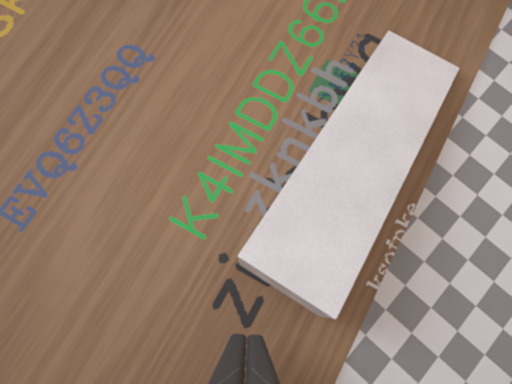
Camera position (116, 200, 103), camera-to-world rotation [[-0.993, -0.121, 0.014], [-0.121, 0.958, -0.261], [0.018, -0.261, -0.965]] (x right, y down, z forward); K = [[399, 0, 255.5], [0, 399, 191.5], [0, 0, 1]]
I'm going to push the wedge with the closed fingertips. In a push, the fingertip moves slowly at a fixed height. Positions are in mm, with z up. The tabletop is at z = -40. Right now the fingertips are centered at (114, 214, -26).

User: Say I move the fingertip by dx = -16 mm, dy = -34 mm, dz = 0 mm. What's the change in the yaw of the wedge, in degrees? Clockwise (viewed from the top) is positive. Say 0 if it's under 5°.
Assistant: 0

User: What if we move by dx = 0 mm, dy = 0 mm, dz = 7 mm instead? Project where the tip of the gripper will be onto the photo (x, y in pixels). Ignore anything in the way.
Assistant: (246, 351)
